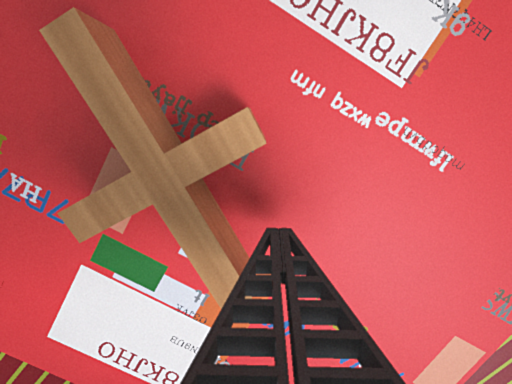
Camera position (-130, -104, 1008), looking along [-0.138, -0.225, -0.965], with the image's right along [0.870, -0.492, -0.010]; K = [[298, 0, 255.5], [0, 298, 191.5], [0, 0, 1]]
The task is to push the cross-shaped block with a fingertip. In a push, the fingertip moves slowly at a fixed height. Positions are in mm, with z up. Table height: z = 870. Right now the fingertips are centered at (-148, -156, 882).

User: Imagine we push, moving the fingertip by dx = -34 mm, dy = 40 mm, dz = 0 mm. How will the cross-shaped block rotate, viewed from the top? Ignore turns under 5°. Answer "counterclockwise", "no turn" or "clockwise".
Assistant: clockwise

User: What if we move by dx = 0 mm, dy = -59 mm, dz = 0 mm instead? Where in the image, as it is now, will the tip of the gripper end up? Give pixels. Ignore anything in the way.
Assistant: (334, 328)
